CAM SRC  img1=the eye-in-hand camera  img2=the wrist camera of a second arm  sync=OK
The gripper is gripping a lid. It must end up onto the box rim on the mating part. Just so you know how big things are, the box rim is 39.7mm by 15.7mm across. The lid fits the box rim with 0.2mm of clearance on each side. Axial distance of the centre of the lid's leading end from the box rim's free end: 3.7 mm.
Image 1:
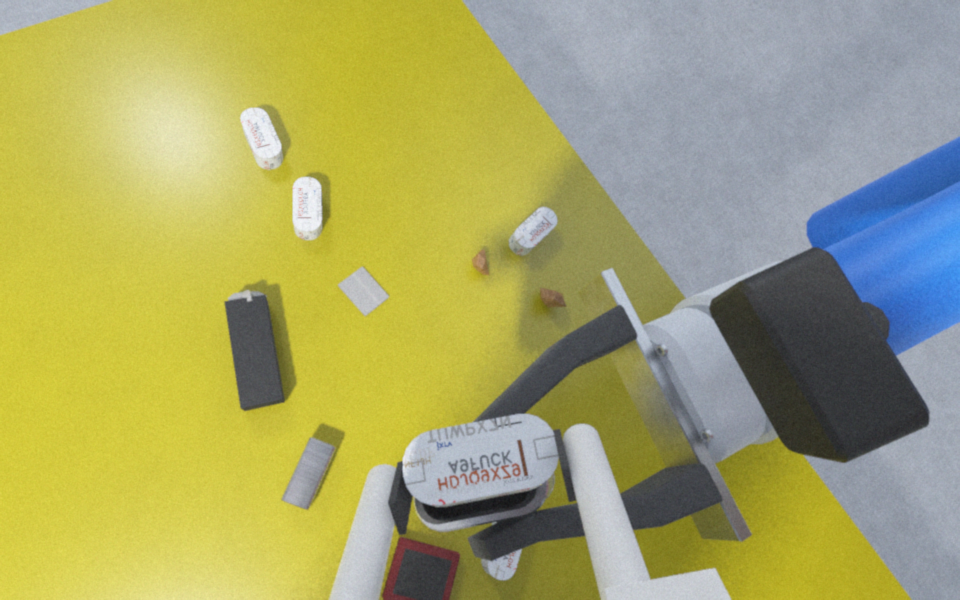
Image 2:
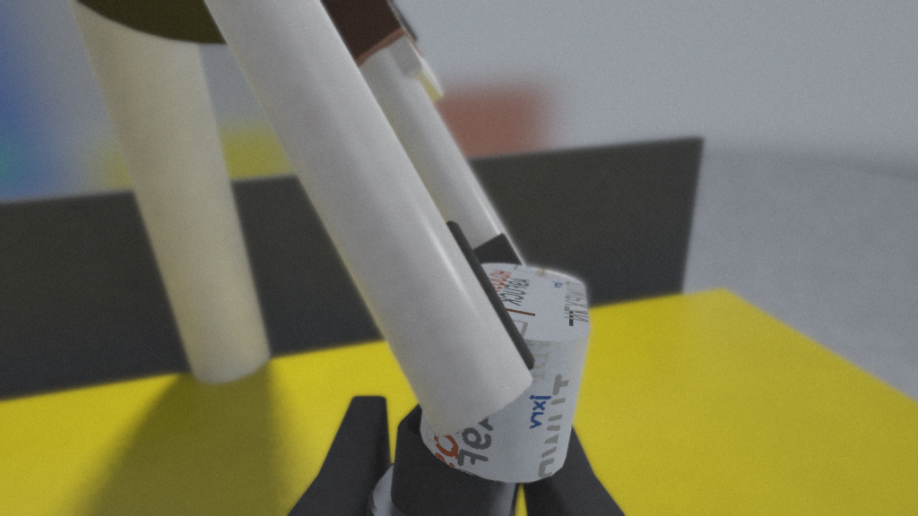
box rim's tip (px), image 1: (474, 490)
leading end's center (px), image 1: (481, 464)
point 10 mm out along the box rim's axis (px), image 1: (469, 492)
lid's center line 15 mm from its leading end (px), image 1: (480, 459)
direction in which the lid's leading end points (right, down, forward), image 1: [0.01, 0.37, 0.93]
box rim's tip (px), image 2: (464, 405)
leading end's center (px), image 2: (504, 398)
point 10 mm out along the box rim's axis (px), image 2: (470, 349)
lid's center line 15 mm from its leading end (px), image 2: (518, 312)
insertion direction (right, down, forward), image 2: [-0.10, 0.99, 0.02]
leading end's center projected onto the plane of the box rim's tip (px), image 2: (502, 420)
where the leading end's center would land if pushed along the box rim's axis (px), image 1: (483, 464)
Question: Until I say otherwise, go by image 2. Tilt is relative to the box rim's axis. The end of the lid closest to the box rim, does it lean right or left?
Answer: It leans left.
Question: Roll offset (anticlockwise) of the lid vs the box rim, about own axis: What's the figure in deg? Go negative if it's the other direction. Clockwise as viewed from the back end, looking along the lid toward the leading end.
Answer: 0
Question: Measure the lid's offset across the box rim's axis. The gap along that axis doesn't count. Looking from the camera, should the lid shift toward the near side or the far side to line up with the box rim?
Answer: Far side
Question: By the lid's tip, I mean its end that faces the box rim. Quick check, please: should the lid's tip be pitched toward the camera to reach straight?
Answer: Yes
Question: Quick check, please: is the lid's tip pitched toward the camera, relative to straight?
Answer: No
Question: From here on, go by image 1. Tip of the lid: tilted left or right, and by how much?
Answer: Left by 8°
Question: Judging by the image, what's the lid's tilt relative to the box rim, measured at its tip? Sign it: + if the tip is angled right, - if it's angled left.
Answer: -8°
